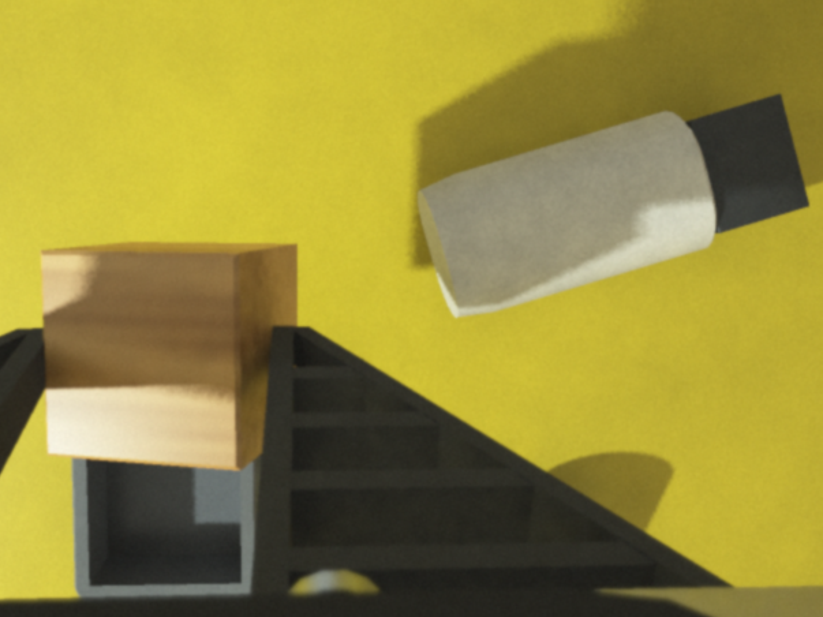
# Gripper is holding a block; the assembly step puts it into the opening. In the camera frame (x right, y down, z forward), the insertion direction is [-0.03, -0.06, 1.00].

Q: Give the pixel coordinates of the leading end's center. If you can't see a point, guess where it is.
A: (215, 329)

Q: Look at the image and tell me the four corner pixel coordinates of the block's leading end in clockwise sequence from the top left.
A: (137, 245), (294, 247), (295, 415), (140, 406)

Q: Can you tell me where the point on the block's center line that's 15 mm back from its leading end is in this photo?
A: (165, 348)

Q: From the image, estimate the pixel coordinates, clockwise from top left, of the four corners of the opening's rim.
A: (85, 436), (239, 434), (241, 583), (89, 586)

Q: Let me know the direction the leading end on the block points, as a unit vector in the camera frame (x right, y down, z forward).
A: [0.23, -0.09, 0.97]

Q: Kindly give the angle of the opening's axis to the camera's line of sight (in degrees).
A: 21

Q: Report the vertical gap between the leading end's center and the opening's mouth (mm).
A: 19.5

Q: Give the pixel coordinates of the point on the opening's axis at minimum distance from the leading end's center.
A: (138, 559)

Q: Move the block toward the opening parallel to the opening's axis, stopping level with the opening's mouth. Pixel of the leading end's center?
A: (230, 314)

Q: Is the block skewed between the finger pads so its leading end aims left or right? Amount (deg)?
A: 16 degrees right

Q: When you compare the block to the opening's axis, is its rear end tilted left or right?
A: Left

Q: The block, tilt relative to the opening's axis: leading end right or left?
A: Right

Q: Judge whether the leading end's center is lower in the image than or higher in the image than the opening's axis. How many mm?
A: 30.1 mm higher

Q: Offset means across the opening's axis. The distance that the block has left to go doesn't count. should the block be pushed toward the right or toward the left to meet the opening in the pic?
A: toward the left

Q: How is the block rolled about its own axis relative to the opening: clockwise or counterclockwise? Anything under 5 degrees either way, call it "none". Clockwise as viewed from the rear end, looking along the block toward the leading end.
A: none

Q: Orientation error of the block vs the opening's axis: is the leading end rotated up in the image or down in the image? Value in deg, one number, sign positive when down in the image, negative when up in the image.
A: -2

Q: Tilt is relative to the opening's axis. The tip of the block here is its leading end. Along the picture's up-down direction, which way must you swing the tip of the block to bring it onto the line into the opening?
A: Downward
